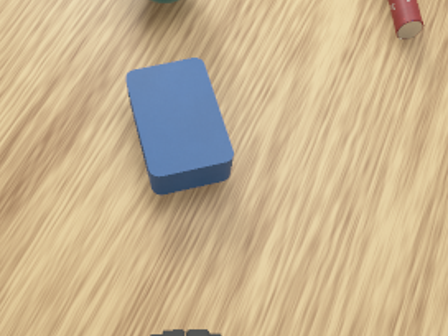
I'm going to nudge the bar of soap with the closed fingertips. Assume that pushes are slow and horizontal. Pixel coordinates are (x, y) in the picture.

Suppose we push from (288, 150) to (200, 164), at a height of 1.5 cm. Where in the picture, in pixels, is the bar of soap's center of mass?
(178, 125)

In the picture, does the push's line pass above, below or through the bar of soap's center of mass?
Below it

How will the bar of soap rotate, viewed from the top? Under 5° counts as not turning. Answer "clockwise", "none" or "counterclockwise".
clockwise
